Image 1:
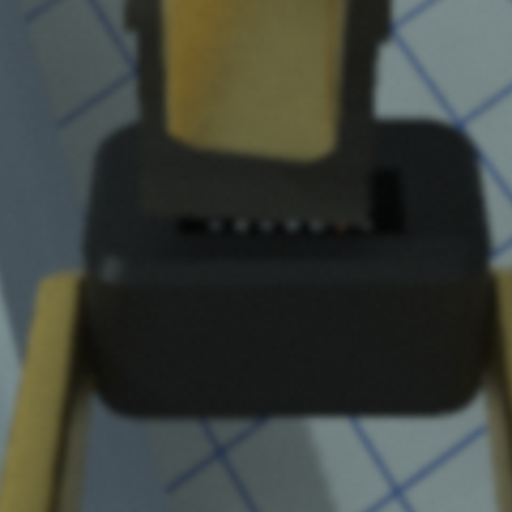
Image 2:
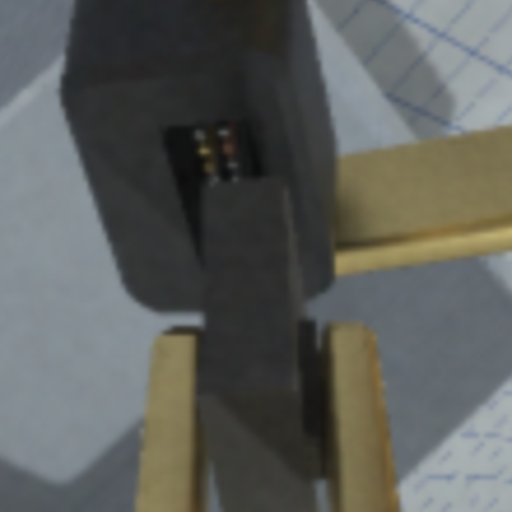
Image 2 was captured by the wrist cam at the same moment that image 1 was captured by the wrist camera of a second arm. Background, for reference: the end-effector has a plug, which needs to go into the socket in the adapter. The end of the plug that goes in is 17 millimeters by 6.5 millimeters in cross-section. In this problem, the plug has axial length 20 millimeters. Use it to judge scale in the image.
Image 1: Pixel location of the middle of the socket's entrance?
(291, 201)
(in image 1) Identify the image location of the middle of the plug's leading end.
(256, 190)
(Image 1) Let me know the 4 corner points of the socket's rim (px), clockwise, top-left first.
(181, 170), (400, 169), (406, 233), (176, 235)
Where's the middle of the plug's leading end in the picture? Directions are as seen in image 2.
(256, 248)
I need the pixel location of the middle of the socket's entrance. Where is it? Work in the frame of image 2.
(223, 196)
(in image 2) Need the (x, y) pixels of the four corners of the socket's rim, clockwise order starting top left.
(158, 127), (249, 119), (284, 260), (200, 267)
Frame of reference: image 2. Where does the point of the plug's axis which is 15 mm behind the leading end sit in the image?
(259, 405)
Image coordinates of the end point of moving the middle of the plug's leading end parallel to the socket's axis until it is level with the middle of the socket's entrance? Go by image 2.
(258, 215)
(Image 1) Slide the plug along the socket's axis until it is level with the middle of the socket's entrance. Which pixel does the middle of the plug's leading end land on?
(256, 223)
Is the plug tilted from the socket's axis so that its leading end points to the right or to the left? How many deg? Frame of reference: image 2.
3° left
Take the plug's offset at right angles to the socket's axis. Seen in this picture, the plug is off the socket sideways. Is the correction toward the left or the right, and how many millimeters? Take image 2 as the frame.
Toward the left, 2.9 mm
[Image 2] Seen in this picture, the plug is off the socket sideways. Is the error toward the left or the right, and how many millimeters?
Toward the right, 2.9 mm
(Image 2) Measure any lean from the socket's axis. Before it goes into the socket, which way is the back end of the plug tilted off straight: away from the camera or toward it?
The back end is tilted 2° toward the camera.
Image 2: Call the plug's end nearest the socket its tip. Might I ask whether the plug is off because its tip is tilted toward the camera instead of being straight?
No
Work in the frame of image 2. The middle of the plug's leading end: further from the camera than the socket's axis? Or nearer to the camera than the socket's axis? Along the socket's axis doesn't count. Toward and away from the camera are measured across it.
Further
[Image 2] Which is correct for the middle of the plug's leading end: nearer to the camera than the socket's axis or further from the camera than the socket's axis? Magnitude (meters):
0.0022 m further
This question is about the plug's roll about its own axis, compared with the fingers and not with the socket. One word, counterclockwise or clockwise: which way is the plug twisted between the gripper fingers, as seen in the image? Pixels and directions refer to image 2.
counterclockwise
